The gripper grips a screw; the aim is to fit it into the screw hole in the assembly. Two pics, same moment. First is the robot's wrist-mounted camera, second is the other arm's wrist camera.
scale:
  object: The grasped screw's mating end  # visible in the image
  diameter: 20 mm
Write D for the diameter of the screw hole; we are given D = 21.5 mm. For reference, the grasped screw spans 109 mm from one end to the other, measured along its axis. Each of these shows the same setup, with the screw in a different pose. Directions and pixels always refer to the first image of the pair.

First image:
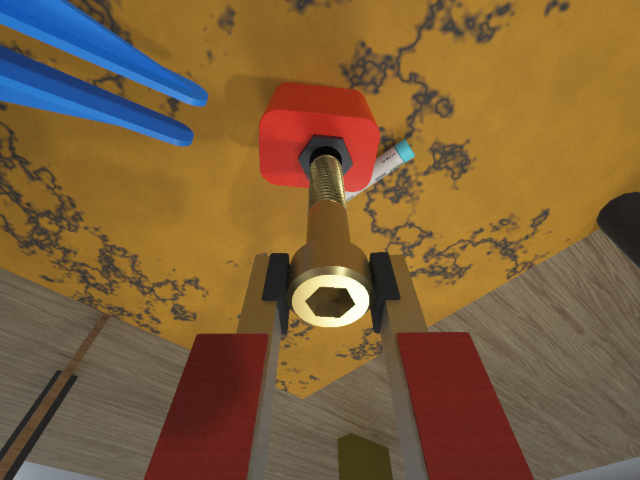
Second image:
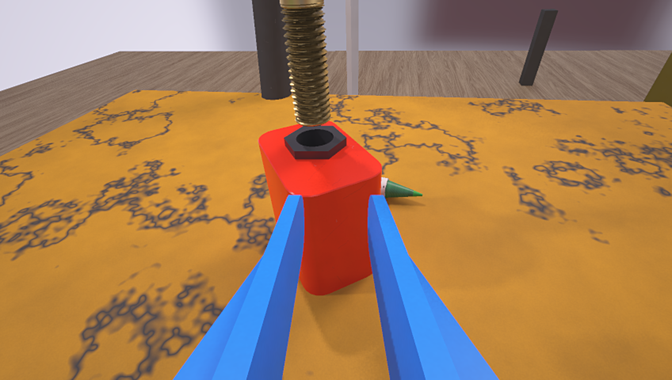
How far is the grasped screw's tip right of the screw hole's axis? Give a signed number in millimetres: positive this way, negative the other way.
0.0
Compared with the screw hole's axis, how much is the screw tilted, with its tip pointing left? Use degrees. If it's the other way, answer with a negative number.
0.0
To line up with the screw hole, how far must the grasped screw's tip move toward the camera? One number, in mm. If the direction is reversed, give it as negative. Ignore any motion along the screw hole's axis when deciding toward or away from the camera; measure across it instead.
0.0
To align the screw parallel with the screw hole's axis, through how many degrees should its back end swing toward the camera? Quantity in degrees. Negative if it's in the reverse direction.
0.0
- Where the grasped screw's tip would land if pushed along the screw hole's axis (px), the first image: (325, 162)
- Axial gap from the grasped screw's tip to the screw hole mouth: 11.0 mm

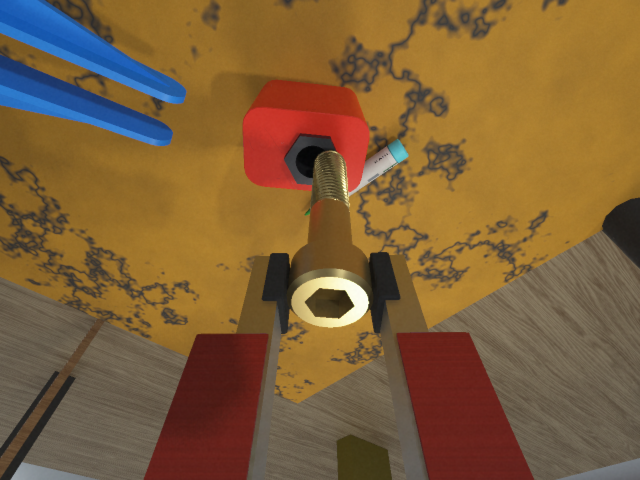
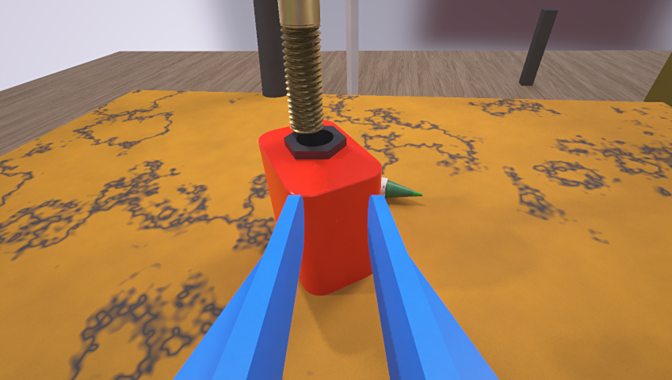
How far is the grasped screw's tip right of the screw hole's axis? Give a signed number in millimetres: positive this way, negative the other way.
10.5
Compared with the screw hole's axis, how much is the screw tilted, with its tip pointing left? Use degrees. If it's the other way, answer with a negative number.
-1.5
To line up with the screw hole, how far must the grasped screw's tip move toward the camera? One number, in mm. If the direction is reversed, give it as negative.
0.7
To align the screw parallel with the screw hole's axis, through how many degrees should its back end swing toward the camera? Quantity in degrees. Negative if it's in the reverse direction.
1.9
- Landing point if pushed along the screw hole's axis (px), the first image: (329, 163)
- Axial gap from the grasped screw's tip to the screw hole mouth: 2.1 mm
